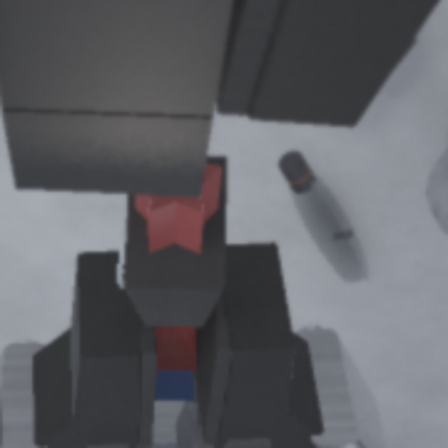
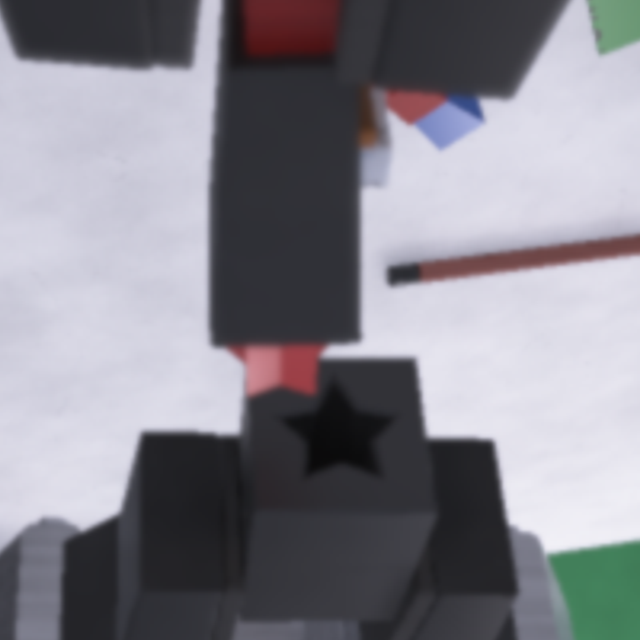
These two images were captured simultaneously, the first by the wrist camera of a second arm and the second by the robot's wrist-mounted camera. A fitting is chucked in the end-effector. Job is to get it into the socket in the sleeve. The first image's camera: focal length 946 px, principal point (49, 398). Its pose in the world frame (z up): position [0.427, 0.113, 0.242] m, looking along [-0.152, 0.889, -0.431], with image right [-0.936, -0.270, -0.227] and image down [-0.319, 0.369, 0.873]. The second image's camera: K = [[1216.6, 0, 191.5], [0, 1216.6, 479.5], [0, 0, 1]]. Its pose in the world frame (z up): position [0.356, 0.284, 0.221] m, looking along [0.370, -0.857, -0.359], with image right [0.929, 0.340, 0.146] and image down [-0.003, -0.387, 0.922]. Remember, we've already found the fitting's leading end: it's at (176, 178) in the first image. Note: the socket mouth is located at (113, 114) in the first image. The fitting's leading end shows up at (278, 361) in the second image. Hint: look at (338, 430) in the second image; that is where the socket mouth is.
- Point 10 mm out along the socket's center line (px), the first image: (113, 170)
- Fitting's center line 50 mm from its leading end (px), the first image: (174, 313)
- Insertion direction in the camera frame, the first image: [-0.06, -0.33, -0.94]
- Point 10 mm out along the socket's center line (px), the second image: (351, 375)
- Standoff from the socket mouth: 12 mm
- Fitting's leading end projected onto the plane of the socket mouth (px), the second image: (269, 428)
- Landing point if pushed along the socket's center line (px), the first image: (183, 114)

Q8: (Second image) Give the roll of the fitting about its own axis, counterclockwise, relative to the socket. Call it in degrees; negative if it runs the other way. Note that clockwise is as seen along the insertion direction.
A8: -0.9

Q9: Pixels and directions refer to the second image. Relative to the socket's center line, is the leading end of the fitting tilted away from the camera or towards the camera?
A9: Towards

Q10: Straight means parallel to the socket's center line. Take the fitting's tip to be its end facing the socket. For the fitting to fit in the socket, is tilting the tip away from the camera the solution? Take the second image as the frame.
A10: Yes

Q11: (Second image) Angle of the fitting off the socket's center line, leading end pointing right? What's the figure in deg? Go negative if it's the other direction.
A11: 4.3

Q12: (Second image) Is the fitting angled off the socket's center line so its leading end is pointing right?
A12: Yes
